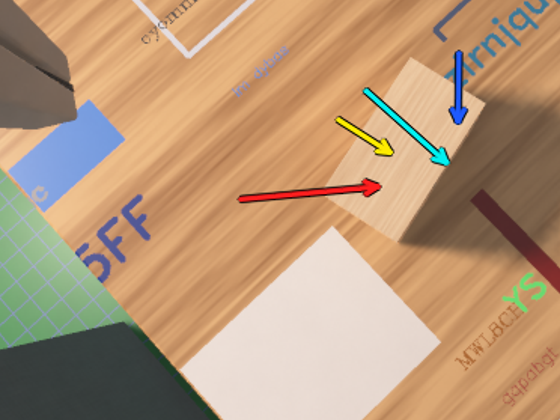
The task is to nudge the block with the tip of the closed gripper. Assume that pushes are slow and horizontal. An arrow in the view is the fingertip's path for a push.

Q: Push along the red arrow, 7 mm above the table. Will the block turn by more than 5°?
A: Yes

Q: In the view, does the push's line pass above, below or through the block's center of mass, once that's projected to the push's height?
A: Below it

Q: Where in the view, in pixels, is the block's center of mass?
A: [404, 156]

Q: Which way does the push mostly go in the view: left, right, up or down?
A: right
